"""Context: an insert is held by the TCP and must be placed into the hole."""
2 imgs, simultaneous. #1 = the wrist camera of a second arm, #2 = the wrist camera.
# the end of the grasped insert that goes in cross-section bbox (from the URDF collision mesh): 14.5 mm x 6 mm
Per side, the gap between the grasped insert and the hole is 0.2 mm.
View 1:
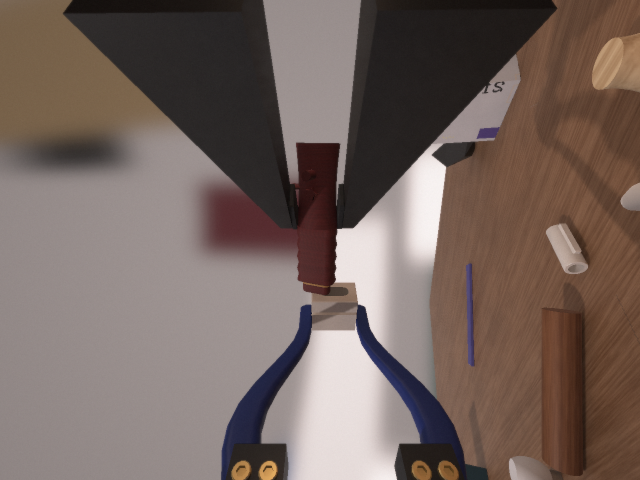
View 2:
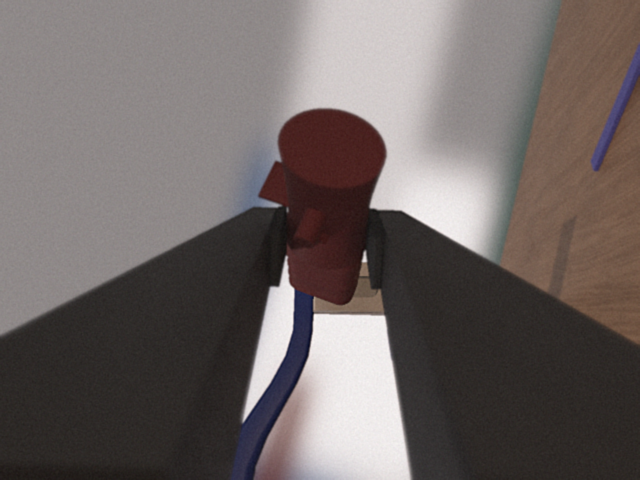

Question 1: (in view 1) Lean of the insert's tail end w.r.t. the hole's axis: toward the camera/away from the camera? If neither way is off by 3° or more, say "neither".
away
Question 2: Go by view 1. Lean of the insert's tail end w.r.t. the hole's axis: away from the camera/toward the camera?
away
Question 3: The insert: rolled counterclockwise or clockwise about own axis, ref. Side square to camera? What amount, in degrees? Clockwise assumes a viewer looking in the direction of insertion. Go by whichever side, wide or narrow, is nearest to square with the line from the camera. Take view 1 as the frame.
clockwise, 20°
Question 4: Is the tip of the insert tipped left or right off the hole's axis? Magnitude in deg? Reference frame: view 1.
0°
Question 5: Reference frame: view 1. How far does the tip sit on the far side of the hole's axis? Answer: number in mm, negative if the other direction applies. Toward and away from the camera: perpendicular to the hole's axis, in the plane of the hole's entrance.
-1.1
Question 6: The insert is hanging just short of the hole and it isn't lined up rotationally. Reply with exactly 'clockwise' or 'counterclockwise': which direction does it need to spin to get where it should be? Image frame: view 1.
counterclockwise
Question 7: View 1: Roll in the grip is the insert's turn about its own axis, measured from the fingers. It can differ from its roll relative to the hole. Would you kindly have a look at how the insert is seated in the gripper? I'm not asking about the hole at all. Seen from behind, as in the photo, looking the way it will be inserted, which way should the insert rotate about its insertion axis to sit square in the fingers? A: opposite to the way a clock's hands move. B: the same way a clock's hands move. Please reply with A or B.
A
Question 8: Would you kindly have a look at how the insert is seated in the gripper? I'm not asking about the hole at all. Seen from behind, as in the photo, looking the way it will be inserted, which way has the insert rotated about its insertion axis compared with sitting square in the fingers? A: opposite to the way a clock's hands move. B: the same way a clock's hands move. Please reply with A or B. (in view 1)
B
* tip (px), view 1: (316,290)
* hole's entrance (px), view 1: (334,291)
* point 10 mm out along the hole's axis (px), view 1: (334,276)
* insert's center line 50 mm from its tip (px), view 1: (317,194)
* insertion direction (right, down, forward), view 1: [0.00, 0.83, 0.55]
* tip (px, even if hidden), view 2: (322,288)
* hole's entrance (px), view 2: (353,286)
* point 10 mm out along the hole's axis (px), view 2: (355,283)
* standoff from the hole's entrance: 1.2 mm
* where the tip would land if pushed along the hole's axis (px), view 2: (322,288)
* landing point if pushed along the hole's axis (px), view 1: (316,292)
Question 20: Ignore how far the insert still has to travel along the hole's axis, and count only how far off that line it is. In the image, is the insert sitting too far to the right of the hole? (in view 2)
No
